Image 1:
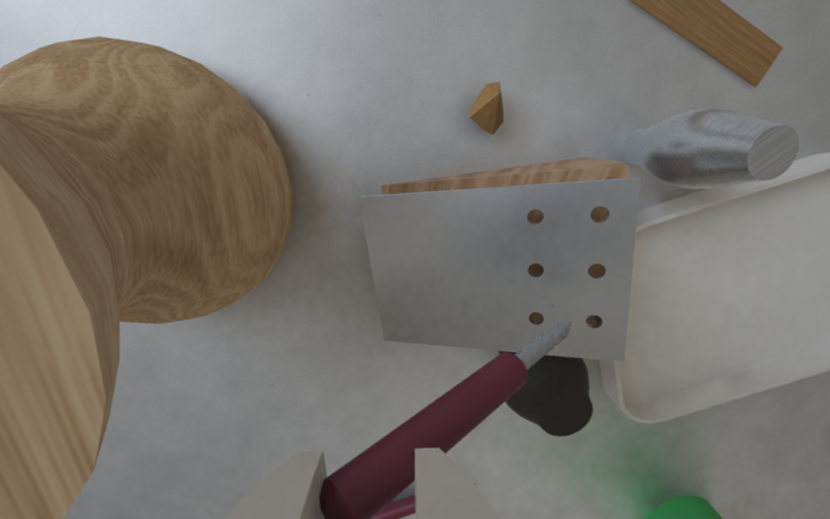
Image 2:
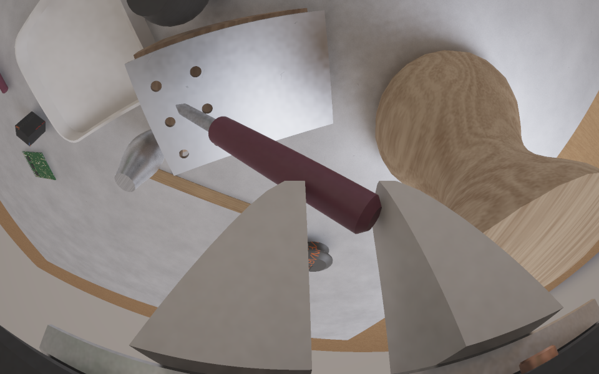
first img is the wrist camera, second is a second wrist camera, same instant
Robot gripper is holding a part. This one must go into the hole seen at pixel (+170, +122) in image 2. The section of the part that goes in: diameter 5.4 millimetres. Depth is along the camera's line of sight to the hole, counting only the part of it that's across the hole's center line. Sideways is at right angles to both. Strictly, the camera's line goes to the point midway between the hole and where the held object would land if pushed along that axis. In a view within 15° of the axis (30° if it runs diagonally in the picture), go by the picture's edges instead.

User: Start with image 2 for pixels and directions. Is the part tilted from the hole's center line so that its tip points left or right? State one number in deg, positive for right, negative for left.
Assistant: -26
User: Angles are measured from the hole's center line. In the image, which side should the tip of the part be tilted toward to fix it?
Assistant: Right
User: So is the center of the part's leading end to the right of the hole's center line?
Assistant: Yes
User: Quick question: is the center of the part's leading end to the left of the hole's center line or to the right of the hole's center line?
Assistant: Right
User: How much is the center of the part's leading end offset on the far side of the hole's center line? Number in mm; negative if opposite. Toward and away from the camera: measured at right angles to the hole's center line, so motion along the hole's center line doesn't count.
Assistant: -15.6
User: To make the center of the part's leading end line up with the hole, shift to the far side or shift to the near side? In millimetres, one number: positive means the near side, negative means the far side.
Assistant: -15.6
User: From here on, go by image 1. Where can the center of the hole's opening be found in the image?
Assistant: (596, 271)
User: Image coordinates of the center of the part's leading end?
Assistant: (571, 322)
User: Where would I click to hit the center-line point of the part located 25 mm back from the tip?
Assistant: (534, 351)
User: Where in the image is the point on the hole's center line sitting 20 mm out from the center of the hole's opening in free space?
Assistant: (603, 295)
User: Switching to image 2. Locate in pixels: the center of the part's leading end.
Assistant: (176, 105)
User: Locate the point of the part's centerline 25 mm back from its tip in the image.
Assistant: (202, 120)
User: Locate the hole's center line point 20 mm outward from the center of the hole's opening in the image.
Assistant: (167, 139)
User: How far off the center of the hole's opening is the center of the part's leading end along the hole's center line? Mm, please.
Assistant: 16.3 mm
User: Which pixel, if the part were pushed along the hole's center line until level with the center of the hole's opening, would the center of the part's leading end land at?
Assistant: (178, 94)
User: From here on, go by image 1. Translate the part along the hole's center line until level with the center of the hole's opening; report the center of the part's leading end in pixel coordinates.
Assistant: (568, 301)
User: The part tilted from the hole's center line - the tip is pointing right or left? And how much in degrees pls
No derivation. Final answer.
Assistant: 25 deg right
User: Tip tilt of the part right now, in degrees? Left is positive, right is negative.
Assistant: -25°
